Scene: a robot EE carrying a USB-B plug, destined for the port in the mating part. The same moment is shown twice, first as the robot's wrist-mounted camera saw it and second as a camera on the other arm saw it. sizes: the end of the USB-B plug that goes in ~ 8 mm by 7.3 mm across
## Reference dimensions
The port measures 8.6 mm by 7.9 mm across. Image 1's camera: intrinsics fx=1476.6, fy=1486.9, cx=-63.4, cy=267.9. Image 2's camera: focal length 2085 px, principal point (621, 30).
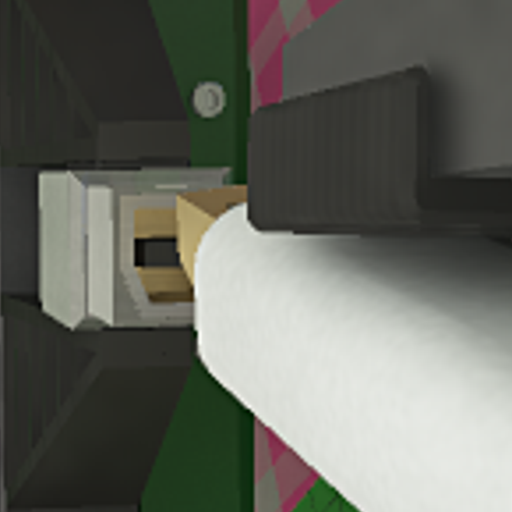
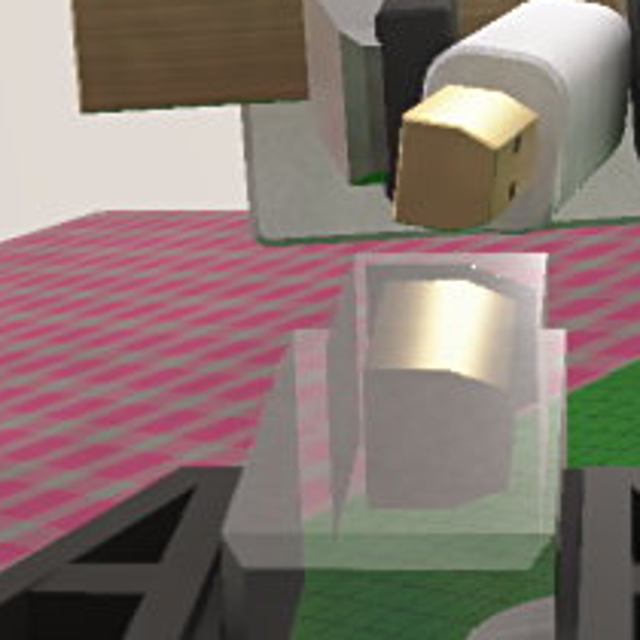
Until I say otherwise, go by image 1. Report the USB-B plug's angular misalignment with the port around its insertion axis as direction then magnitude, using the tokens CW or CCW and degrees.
CCW 6

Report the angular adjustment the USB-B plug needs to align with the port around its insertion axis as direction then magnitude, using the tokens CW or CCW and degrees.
CW 6

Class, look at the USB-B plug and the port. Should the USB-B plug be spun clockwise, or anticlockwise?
clockwise

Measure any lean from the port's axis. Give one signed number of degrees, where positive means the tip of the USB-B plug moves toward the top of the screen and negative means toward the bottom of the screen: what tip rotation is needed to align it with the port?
-12

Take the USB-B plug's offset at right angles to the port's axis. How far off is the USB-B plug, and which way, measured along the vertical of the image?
2.2 mm toward the top

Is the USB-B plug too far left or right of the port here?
left

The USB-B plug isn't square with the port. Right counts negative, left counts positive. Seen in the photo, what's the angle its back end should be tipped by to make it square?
7°

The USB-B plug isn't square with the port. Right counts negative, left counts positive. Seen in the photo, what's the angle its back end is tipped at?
-7°
